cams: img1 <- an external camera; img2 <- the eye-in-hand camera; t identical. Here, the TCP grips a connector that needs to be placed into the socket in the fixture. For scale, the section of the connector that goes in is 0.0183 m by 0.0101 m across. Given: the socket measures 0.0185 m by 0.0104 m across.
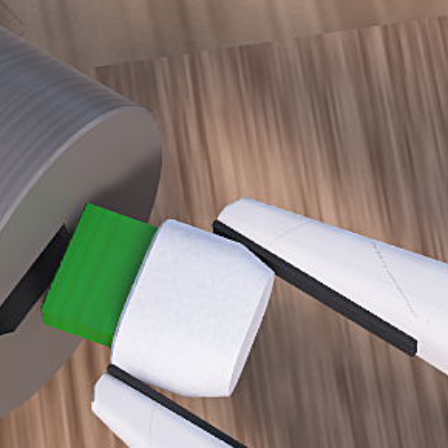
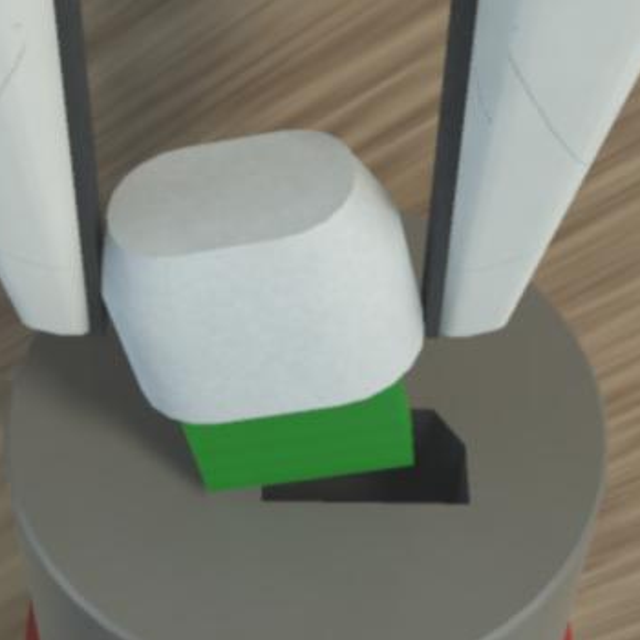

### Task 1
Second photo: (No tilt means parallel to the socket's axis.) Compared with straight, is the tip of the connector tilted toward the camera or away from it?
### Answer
The tip is tilted 5° toward the camera.
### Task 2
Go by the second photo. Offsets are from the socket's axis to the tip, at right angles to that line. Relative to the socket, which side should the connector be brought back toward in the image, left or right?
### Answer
Right
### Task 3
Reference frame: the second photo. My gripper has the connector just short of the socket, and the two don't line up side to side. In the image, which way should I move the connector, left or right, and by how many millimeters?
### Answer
Right, 4.9 mm
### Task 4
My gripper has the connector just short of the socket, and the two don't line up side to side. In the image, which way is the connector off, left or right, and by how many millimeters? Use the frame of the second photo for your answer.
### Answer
Left, 4.9 mm
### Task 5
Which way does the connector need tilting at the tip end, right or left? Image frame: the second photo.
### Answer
Left
